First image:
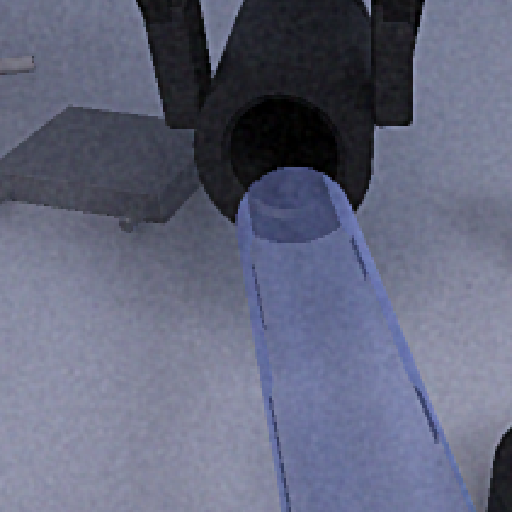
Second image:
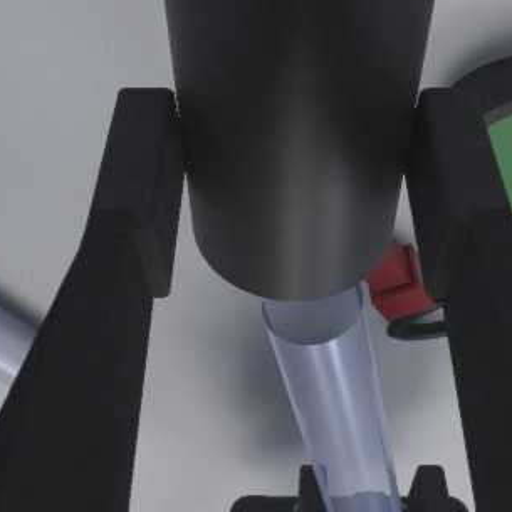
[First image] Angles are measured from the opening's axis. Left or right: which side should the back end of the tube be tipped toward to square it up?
Left

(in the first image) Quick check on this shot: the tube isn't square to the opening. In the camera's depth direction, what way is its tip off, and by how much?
Away from the camera, 7°

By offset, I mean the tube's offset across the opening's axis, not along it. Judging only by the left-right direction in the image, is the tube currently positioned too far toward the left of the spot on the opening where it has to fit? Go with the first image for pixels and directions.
No
